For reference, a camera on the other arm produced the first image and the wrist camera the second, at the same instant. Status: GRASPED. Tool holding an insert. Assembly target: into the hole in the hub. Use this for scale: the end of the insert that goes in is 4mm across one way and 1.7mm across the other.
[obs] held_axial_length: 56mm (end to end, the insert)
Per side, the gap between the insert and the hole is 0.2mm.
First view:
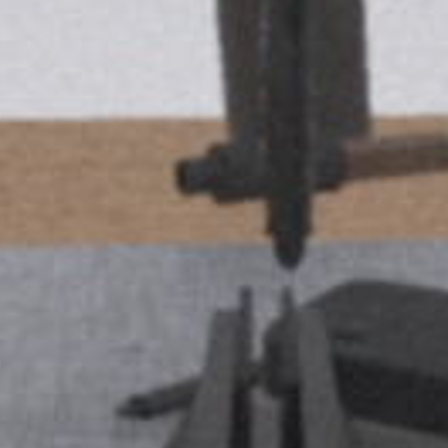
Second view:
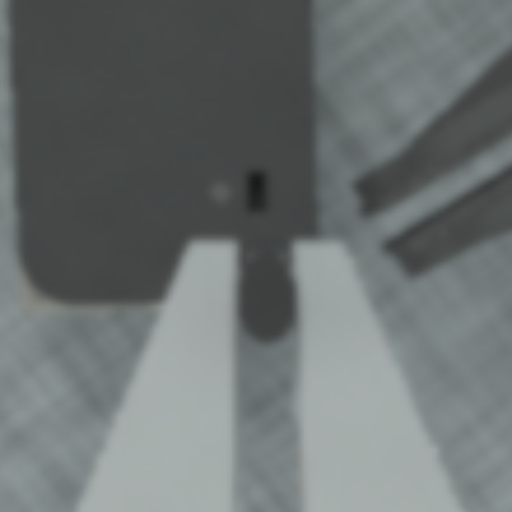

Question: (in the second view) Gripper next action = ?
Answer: Tilt the insert's upper end 3° right and 2° up in the image, pivoting on its tip. Move the insert 1 mm left and 8 mm up in the image. Then slide it straight in.

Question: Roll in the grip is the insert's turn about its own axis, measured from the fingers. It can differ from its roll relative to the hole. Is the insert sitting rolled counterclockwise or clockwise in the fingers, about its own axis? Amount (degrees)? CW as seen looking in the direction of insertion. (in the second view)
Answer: Can't tell exactly from this view: somewhere between 21° clockwise and 8° counterclockwise. A closer look or another angle would help.
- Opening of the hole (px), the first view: [347, 336]
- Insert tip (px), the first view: [289, 269]
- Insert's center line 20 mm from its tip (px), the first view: [288, 113]
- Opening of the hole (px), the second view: [257, 192]
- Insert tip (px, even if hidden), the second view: [266, 270]
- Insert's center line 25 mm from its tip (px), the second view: [266, 280]
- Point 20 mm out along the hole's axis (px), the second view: [265, 181]
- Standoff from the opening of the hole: 8 mm
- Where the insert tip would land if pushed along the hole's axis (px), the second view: [263, 270]
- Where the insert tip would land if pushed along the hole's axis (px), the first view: [288, 326]
